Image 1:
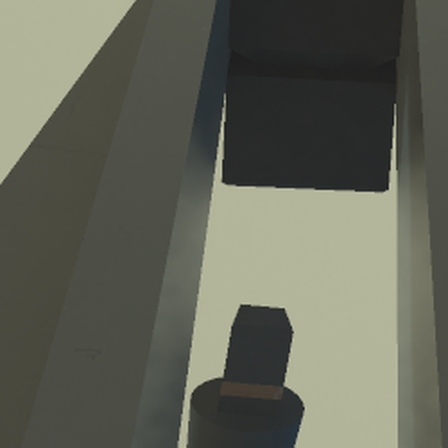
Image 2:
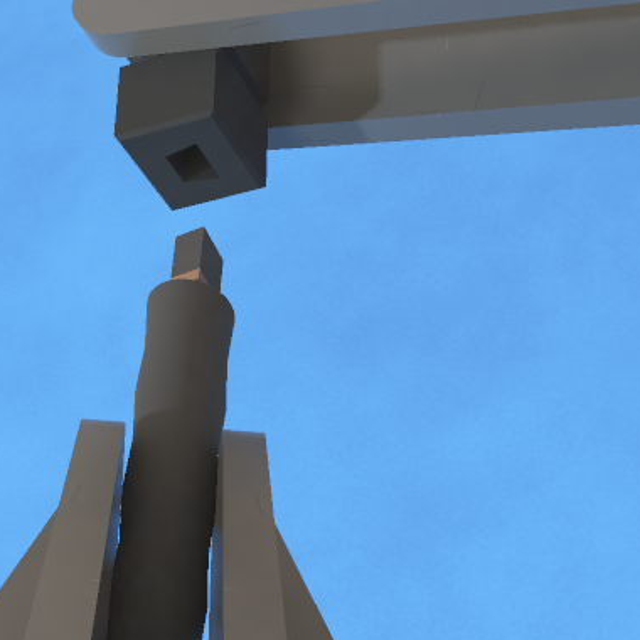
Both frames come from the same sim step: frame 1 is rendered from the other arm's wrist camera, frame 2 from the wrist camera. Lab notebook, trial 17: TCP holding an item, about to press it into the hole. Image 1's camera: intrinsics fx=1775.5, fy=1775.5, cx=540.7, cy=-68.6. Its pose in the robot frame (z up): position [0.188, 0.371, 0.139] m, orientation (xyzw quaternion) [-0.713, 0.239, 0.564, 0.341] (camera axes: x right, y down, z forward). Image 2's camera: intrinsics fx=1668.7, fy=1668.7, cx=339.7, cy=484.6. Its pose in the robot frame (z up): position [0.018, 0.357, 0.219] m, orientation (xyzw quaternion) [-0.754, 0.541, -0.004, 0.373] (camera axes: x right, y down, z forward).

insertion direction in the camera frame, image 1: [0.10, -0.95, -0.31]
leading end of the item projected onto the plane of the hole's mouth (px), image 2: (204, 142)
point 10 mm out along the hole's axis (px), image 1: (299, 289)
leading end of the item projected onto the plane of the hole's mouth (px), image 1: (271, 174)
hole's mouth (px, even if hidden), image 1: (307, 160)
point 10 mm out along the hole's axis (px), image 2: (186, 259)
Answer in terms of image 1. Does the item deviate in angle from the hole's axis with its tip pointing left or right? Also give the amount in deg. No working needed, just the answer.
6 degrees right
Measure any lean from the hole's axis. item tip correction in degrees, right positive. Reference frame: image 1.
-6
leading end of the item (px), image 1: (263, 315)
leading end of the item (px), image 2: (198, 245)
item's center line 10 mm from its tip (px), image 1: (241, 438)
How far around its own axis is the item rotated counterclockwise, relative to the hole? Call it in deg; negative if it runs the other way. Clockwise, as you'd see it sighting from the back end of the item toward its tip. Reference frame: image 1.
-3
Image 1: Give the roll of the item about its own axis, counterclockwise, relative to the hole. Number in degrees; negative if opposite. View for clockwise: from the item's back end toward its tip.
-3
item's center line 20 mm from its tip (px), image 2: (175, 444)
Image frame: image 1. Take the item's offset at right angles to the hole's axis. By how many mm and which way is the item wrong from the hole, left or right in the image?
2 mm left
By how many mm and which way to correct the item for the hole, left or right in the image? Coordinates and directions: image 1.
2 mm right
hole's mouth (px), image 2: (191, 165)
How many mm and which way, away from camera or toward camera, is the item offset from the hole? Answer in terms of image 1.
2 mm toward the camera.
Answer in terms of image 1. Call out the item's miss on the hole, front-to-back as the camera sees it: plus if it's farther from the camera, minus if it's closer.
-2 mm
